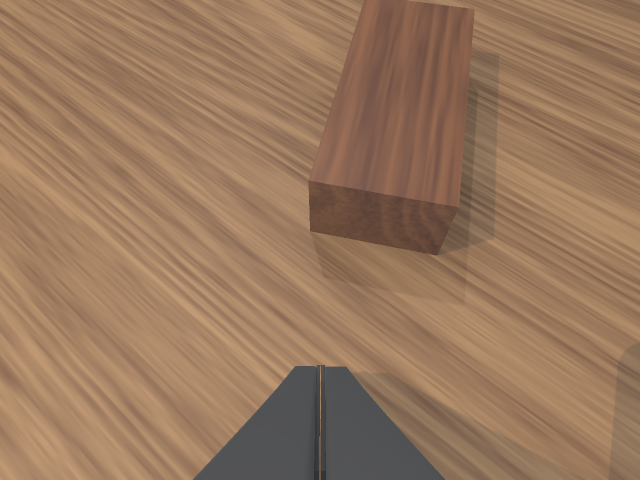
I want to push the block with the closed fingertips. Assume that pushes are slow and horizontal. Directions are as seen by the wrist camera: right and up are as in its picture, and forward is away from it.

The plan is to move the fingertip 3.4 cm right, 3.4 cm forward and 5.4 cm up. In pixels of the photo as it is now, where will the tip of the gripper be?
[427, 179]

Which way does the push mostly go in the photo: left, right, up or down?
up

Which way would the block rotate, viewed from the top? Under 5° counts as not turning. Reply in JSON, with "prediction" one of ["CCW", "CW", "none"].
{"prediction": "CCW"}

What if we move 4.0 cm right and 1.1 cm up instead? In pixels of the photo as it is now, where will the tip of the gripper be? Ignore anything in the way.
[484, 340]
